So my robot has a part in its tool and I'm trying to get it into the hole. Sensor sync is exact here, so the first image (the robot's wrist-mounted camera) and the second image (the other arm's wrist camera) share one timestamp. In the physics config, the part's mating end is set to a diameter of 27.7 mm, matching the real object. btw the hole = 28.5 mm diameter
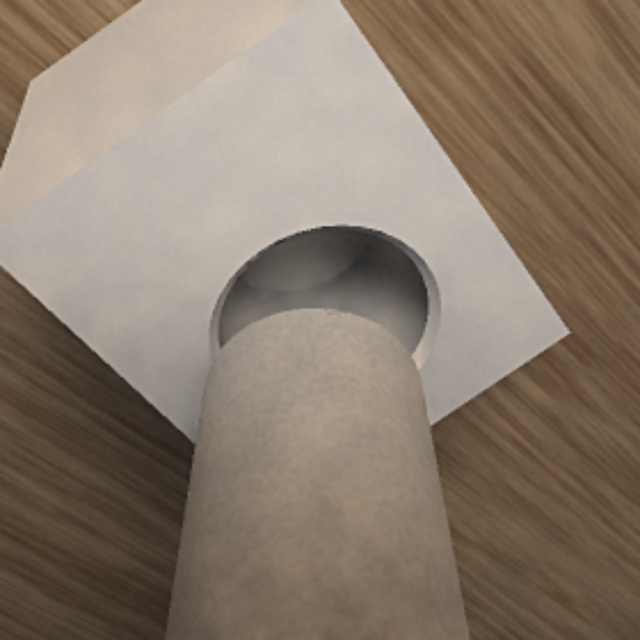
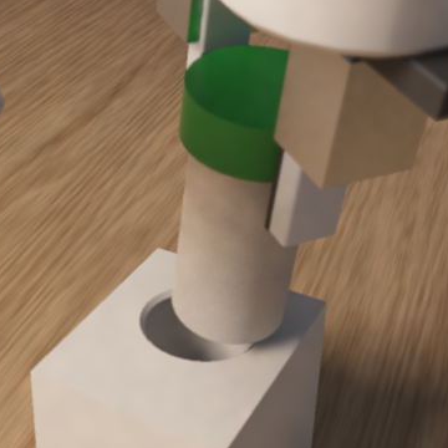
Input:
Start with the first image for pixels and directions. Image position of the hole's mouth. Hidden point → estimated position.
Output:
(327, 328)
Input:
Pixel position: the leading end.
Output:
(313, 394)
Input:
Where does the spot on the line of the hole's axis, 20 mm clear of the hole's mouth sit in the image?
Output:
(363, 442)
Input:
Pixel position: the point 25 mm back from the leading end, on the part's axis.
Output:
(316, 568)
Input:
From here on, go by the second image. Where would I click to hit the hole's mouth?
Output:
(200, 321)
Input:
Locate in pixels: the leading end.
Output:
(227, 305)
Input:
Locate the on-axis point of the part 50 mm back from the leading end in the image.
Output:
(254, 143)
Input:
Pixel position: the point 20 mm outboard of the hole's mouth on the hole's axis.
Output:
(202, 255)
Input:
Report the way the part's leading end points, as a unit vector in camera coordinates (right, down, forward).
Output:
[-0.01, 0.80, 0.59]
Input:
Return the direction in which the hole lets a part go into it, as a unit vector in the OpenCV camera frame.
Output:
[0.04, 0.89, 0.45]
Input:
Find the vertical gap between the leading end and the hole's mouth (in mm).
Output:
5.3 mm
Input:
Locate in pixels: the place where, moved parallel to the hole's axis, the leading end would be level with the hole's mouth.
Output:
(226, 322)
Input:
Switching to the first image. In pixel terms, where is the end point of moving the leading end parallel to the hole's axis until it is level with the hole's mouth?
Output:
(306, 366)
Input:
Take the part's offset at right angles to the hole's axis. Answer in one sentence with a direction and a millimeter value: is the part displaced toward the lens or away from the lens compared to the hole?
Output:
It is displaced 5.0 mm away from the lens.
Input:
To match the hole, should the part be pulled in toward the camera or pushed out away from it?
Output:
Pulled in
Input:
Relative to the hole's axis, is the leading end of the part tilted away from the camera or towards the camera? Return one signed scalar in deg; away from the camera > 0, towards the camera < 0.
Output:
3
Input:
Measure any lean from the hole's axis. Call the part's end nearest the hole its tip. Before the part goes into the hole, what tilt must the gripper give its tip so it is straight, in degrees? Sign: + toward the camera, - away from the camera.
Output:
+3°
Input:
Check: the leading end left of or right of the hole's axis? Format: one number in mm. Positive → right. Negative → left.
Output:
-4.1
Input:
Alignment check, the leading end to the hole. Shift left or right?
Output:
right
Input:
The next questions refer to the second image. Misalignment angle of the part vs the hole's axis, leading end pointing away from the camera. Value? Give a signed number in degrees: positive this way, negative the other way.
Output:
9
